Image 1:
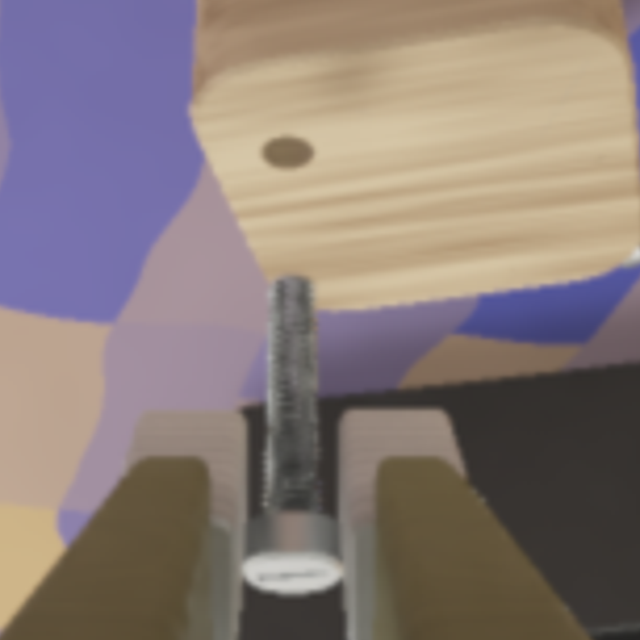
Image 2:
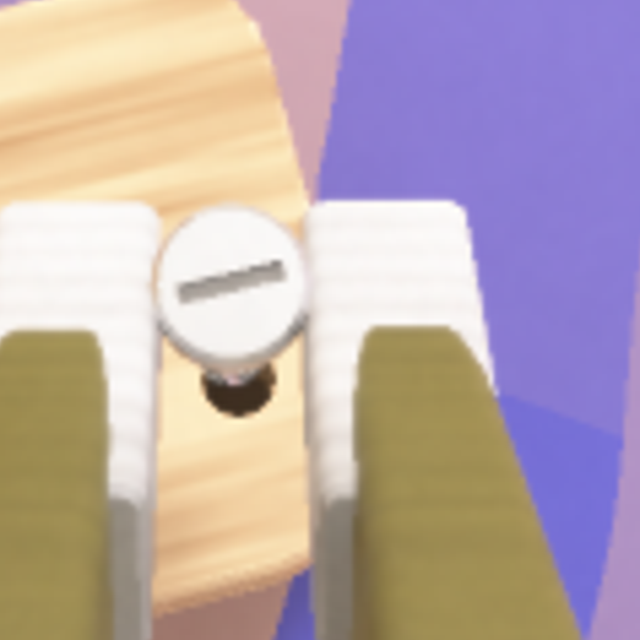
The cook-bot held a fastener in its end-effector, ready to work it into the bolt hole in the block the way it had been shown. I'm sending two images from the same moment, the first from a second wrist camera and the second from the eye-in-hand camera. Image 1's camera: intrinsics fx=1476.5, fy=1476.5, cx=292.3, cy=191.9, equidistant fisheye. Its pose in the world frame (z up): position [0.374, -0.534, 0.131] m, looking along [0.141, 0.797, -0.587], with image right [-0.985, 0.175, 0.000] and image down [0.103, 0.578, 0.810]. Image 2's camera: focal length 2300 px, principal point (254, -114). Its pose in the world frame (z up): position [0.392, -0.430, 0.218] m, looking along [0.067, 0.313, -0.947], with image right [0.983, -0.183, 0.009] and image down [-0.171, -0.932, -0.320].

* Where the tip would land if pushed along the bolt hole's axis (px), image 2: (231, 378)
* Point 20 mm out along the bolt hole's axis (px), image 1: (287, 311)
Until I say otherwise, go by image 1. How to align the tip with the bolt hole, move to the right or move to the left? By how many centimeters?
Left, 0.06 cm
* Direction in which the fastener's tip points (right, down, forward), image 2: [-0.01, 0.32, 0.95]
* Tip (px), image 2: (231, 351)
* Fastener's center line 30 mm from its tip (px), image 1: (292, 561)
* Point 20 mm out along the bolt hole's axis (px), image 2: (239, 345)
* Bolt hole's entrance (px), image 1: (287, 153)
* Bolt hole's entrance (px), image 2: (238, 379)
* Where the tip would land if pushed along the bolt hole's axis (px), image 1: (292, 153)
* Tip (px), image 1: (292, 285)
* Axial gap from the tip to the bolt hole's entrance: 1.70 cm
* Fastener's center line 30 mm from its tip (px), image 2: (230, 286)
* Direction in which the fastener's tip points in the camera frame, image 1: [0.00, -0.81, 0.59]
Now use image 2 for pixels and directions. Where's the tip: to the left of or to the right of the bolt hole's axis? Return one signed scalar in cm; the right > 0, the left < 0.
-0.06
